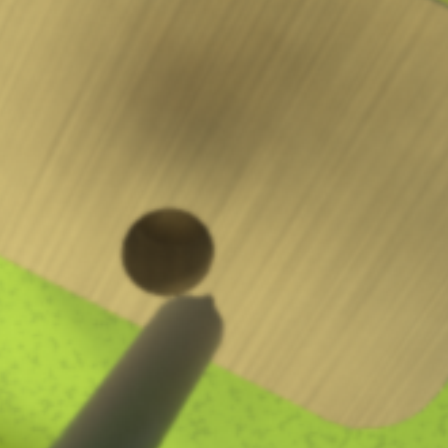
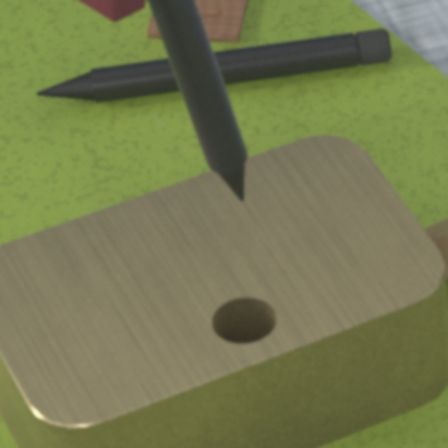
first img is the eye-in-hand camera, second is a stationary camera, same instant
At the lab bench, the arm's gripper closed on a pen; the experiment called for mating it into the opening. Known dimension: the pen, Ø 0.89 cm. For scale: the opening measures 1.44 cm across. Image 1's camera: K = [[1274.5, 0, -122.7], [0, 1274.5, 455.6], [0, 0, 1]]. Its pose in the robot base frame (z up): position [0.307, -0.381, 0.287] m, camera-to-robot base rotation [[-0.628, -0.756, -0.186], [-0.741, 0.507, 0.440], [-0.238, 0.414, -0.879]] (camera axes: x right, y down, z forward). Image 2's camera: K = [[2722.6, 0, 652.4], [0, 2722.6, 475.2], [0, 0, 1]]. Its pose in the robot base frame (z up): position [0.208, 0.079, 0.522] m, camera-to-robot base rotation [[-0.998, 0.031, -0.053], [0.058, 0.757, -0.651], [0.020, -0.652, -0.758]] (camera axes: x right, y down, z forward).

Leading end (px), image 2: (242, 199)
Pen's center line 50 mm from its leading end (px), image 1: (115, 434)
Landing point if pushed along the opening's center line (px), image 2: (254, 298)
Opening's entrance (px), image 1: (167, 252)
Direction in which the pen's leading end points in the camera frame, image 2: [0.09, 0.54, 0.84]
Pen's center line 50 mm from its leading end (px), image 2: (186, 42)
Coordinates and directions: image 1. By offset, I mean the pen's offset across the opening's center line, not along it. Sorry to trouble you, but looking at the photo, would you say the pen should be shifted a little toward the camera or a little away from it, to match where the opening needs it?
away
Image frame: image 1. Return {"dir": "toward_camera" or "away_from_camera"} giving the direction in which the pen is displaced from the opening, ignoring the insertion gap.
{"dir": "toward_camera"}
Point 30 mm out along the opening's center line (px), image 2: (231, 222)
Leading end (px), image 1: (209, 297)
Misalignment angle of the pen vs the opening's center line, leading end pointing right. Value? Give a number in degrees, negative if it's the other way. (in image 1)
10.3
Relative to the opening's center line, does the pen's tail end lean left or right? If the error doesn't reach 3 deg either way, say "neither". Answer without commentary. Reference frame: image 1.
Left
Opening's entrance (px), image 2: (244, 320)
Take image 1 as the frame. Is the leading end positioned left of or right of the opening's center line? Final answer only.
Right
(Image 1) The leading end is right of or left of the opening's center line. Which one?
Right
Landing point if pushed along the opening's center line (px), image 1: (211, 238)
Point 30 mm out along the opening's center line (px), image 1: (158, 313)
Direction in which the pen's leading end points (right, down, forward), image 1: [0.41, -0.38, 0.83]
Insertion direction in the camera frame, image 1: [0.24, -0.41, 0.88]
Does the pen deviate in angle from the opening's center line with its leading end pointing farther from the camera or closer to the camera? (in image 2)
Farther
